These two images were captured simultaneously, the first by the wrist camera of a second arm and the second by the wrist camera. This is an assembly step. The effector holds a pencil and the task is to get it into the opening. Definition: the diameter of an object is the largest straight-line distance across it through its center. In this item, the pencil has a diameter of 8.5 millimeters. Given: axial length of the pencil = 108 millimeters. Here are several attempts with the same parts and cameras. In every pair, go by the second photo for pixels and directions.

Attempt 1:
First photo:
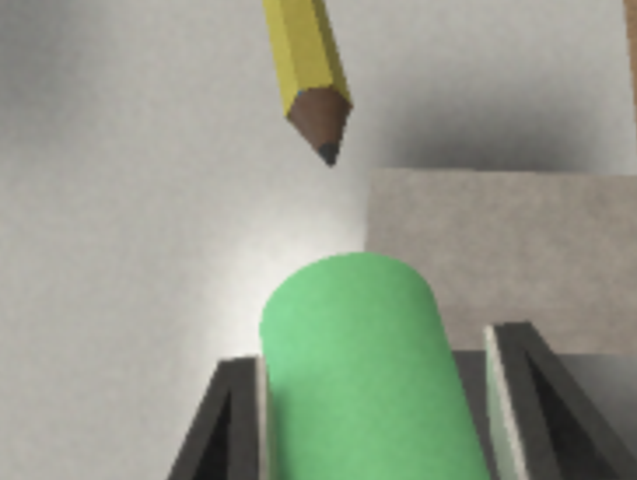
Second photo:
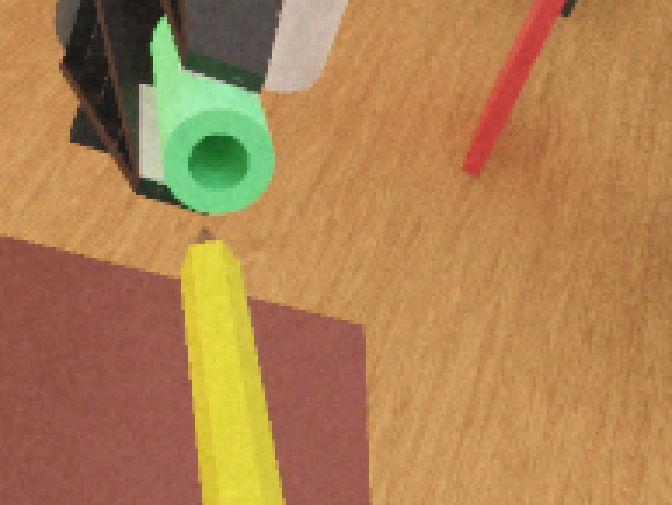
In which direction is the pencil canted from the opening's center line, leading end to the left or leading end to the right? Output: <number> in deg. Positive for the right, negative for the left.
0

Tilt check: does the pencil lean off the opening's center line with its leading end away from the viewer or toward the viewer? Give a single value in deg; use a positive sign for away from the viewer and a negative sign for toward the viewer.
0

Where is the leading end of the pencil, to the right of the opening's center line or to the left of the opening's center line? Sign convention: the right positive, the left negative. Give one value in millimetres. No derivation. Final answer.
-3.8
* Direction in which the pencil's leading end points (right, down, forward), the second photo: [-0.09, -0.57, 0.81]

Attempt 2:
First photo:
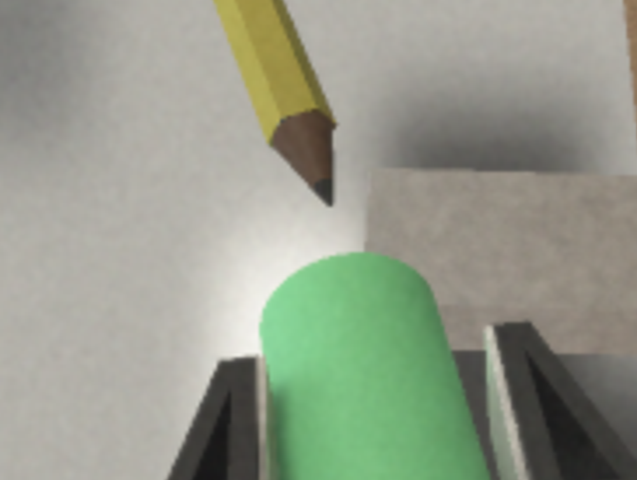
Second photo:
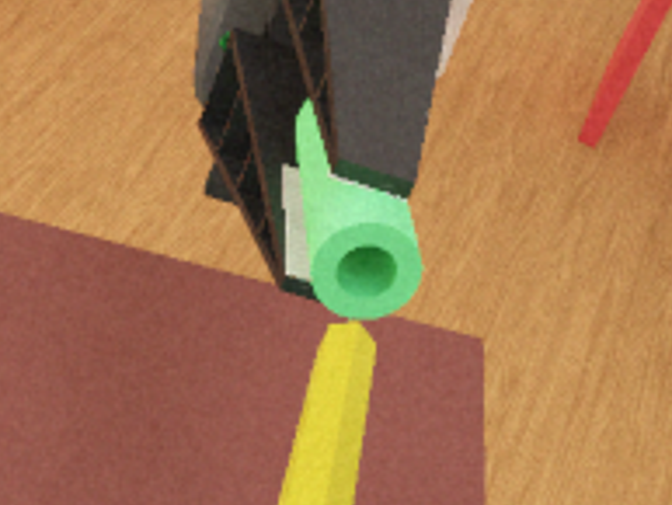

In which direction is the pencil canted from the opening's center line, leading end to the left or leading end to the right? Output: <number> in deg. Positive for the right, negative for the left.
7

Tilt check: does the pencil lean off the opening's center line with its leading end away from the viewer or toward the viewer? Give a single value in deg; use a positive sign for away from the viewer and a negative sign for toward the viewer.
14

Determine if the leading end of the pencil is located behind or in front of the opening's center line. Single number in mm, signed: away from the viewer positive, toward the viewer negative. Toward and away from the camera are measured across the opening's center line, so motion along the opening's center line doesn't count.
-1.2

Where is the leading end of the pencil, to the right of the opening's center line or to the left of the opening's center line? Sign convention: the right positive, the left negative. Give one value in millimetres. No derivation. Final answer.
-3.4
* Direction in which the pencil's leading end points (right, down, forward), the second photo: [0.14, -0.42, 0.90]

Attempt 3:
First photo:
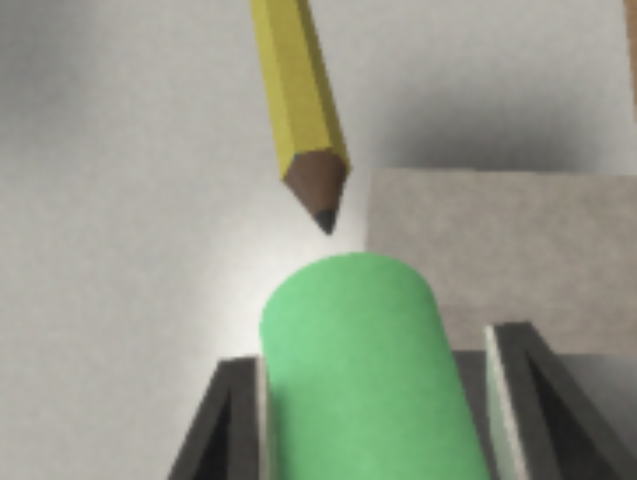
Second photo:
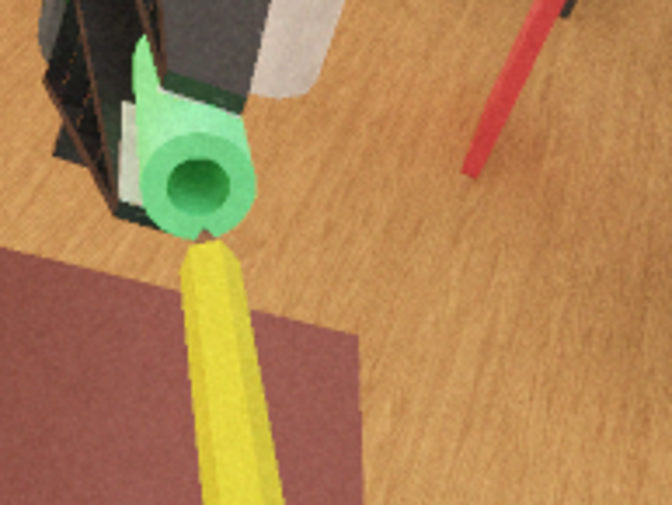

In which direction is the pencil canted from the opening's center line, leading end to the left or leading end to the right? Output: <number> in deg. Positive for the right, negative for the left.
0

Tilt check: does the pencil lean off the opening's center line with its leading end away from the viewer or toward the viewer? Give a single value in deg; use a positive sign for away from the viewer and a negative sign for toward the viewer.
0

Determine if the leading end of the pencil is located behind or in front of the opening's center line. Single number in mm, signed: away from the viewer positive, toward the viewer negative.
0.0

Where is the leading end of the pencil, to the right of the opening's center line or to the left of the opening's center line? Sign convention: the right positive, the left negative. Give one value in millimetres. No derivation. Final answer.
0.0
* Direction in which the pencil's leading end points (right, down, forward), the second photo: [-0.09, -0.57, 0.81]

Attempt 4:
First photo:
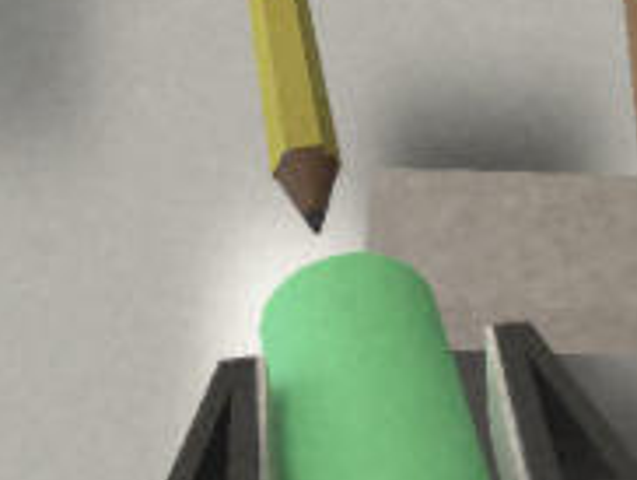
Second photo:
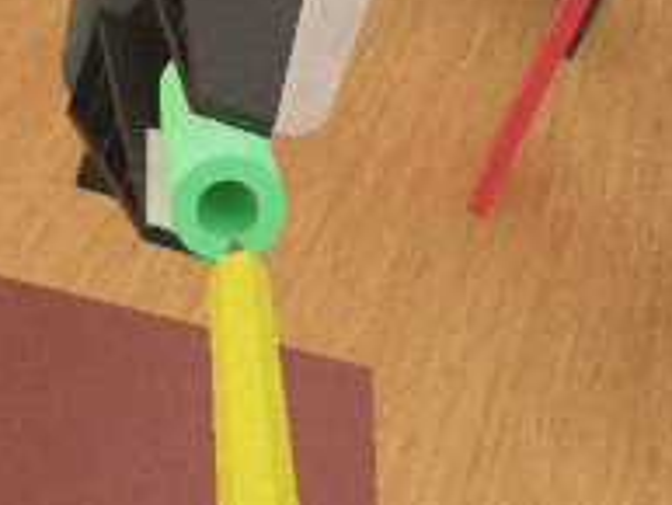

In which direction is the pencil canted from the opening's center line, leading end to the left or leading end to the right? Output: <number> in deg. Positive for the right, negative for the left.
2

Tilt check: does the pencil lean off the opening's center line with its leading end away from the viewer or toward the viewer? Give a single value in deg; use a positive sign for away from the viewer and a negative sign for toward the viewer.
0

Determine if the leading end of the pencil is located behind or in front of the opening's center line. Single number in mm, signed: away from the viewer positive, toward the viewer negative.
-1.4

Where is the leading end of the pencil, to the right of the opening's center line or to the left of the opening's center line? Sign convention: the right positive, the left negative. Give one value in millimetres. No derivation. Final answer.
0.2
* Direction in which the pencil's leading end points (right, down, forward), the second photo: [-0.05, -0.56, 0.83]

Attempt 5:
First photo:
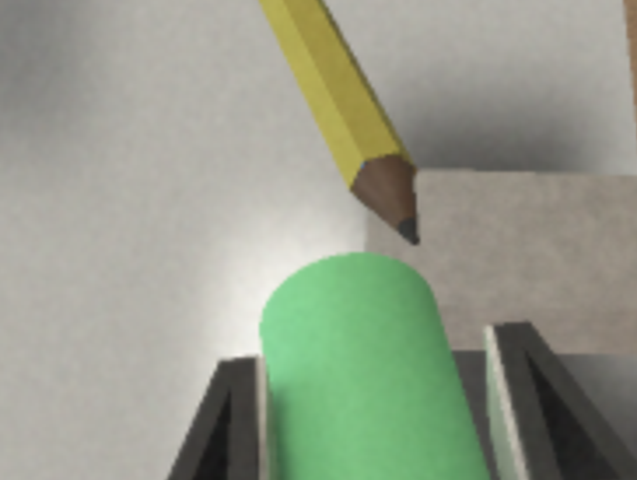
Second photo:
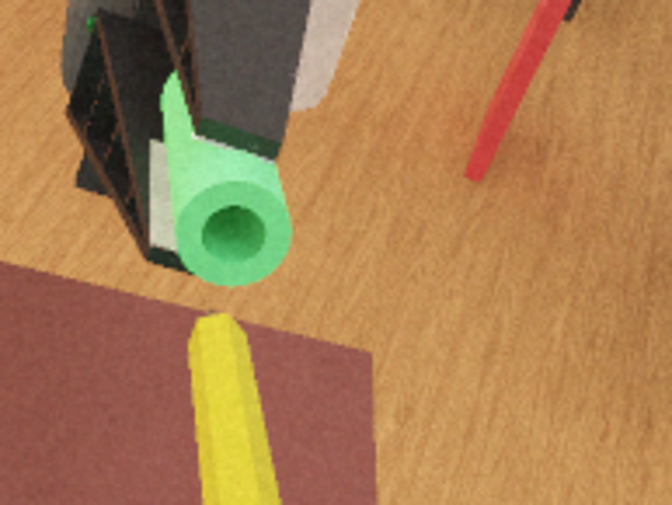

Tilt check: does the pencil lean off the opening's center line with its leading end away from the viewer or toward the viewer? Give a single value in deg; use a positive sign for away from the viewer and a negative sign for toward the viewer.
9

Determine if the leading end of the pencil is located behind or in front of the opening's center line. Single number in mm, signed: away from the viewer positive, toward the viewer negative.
7.4

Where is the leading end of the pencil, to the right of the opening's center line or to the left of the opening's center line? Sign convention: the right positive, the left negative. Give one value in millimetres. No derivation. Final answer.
-5.0
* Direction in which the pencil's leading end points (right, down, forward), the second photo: [-0.08, -0.44, 0.89]
